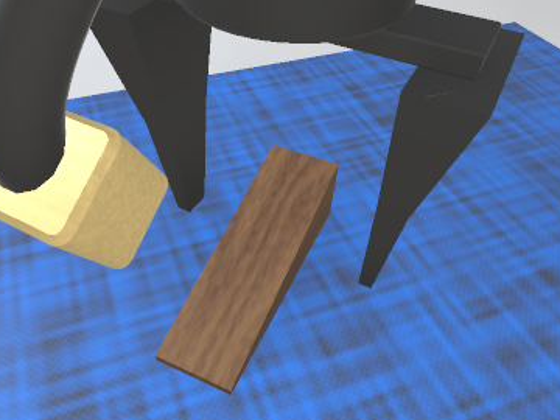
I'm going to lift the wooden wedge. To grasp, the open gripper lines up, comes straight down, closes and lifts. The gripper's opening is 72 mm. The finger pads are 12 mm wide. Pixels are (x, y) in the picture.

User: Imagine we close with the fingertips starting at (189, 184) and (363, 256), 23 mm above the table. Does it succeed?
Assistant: No.
